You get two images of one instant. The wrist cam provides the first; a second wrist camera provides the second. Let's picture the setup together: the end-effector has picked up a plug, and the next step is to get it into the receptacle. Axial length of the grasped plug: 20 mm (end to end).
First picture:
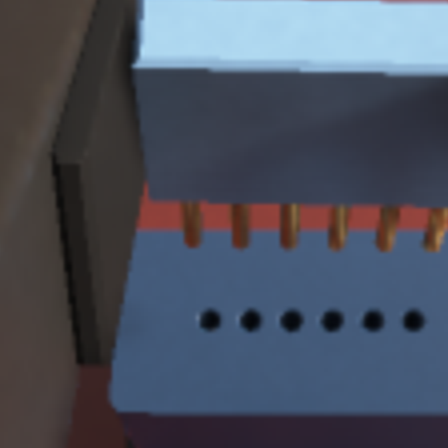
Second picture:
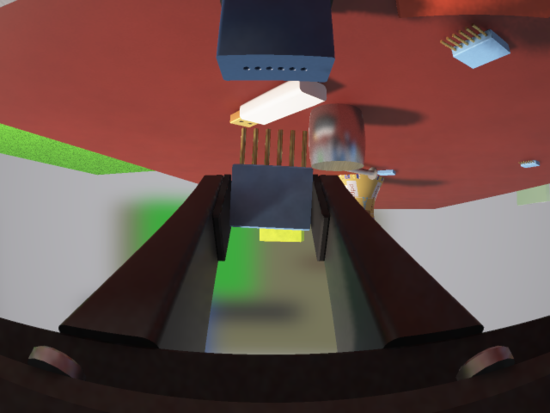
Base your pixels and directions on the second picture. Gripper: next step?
Swing the plug's tail end 5° toward the camera, pivoting on its leading end. Then guide it straight in.
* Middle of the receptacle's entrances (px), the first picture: [310, 320]
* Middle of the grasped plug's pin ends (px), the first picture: [312, 242]
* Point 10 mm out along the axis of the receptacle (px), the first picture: [312, 269]
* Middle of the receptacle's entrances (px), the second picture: [275, 68]
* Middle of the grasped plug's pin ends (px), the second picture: [274, 129]
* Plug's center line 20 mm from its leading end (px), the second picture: [269, 226]
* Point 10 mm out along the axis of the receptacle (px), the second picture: [274, 109]
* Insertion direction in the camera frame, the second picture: [0.02, -1.00, 0.06]
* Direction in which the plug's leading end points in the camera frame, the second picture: [0.05, -1.00, -0.03]
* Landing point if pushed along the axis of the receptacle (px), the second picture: [275, 68]
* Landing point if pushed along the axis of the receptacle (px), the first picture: [310, 320]
